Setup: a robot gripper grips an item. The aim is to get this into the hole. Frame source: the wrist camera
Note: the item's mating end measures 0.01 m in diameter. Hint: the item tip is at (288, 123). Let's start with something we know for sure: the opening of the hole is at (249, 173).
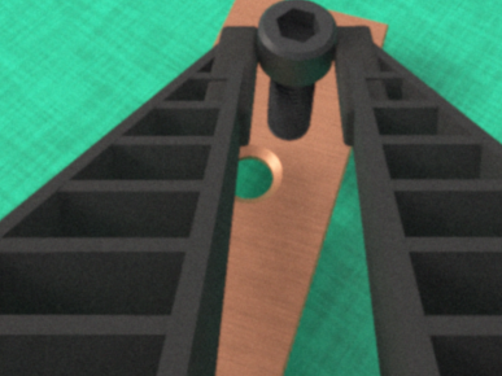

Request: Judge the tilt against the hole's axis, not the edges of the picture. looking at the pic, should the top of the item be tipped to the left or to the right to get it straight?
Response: left
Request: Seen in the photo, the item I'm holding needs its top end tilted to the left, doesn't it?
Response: Yes
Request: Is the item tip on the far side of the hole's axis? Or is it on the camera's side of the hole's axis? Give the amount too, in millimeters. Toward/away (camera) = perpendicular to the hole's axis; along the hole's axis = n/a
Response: 6 mm to the far side
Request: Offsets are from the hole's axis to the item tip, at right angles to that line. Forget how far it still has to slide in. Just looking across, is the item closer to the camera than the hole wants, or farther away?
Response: farther away
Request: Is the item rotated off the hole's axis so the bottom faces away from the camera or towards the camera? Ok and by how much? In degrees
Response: 0.0°
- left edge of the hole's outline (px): (225, 173)
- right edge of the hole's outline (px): (273, 173)
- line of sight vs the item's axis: 32.9°
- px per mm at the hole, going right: 4.3
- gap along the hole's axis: 12 mm
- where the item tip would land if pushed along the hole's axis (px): (287, 150)
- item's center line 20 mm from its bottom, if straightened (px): (290, 70)
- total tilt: 1.9°
